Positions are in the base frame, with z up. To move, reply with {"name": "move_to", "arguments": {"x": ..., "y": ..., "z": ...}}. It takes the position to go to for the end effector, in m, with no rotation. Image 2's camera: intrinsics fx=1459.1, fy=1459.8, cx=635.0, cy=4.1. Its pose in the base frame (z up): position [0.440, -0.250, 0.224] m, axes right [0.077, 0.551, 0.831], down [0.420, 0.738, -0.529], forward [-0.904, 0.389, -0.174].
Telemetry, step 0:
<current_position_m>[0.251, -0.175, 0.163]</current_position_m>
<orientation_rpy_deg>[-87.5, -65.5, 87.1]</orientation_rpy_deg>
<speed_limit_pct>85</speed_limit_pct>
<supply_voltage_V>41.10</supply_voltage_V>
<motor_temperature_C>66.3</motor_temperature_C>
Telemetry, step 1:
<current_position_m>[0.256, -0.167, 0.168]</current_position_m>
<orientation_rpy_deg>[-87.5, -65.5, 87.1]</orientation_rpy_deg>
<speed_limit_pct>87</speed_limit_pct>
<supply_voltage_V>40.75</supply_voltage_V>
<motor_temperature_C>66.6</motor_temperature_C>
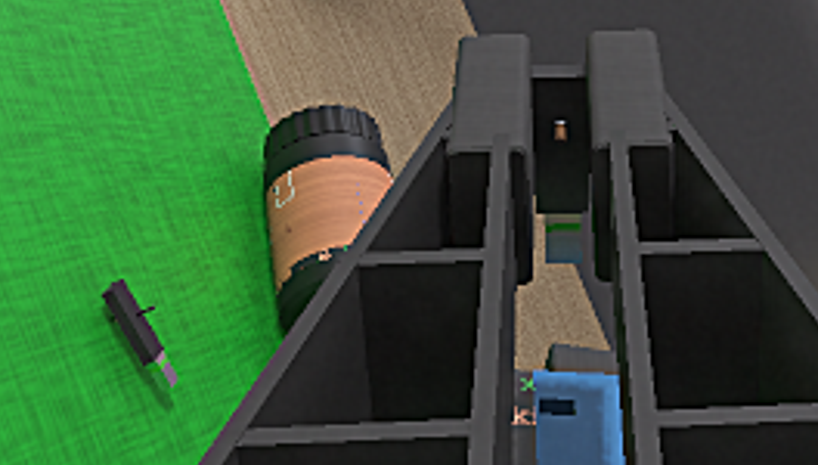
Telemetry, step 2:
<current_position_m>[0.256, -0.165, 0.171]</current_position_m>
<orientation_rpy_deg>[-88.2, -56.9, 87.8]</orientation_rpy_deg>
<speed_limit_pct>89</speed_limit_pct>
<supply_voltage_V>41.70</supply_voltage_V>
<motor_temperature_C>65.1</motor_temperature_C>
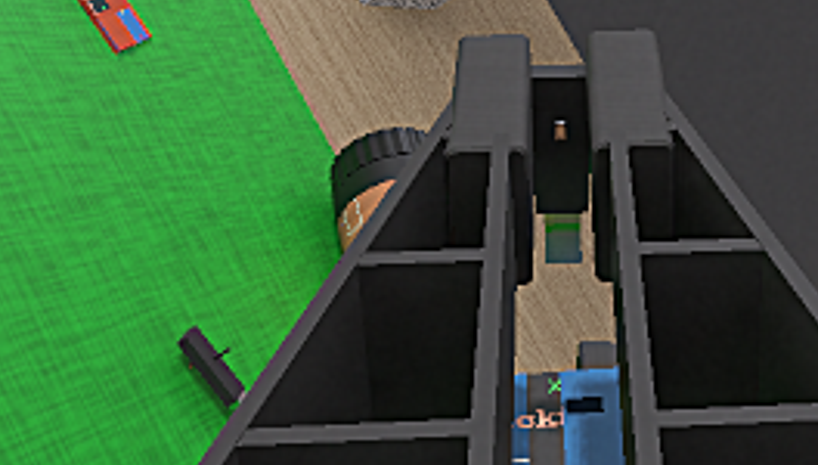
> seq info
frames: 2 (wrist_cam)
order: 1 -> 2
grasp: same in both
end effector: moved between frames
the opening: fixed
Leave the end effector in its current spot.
{"name": "move_to", "arguments": {"x": 0.256, "y": -0.165, "z": 0.171}}
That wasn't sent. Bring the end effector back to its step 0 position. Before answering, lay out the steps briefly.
Now at [0.256, -0.165, 0.171]
Move by [-0.005, -0.010, -0.008]
x: 0.256 - 0.005 = 0.251
y: -0.165 - 0.010 = -0.175
z: 0.171 - 0.008 = 0.163
Final answer: {"name": "move_to", "arguments": {"x": 0.251, "y": -0.175, "z": 0.163}}
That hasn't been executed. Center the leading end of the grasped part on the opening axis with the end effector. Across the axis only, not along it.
{"name": "move_to", "arguments": {"x": 0.255, "y": -0.164, "z": 0.173}}
